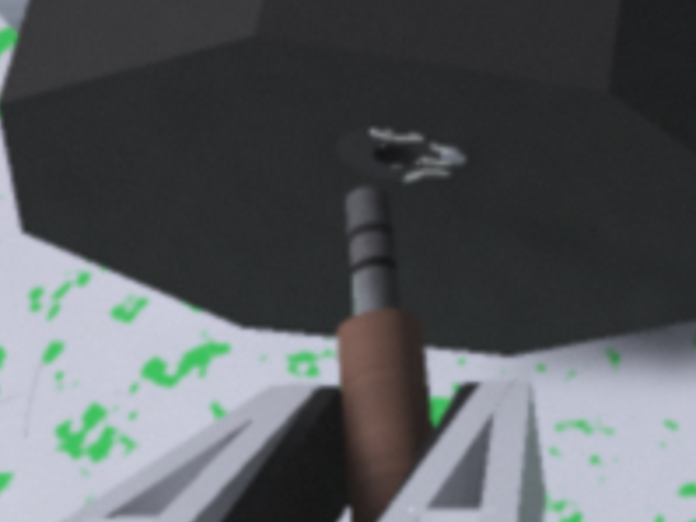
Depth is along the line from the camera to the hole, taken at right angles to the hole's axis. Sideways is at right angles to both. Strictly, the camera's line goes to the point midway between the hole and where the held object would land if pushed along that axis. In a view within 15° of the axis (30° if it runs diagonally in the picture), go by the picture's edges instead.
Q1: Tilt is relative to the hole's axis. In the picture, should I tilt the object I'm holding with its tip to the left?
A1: No
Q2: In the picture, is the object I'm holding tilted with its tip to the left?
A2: Yes
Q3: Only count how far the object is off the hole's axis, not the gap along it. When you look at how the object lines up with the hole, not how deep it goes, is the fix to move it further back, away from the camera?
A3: No
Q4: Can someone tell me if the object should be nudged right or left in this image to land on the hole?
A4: It should be nudged right.
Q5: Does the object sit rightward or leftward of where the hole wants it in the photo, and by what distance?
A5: Leftward, 1.7 mm
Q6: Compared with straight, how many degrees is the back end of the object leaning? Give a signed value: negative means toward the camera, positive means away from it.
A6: -13°
